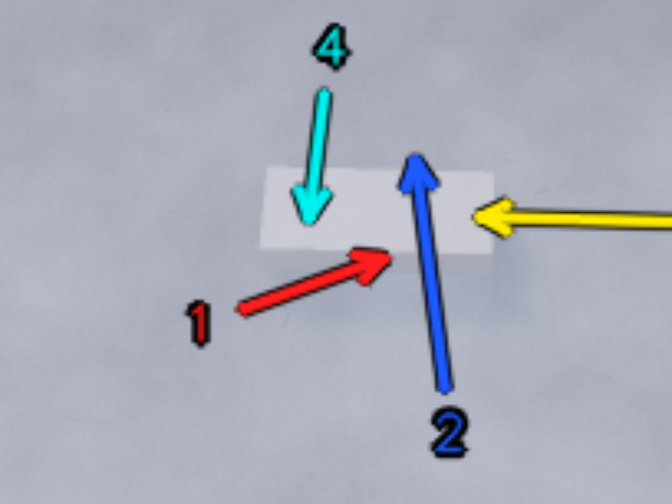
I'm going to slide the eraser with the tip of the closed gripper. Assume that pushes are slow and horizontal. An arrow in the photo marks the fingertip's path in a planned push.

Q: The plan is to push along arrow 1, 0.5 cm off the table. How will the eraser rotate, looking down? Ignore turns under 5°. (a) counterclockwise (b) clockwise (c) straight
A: c
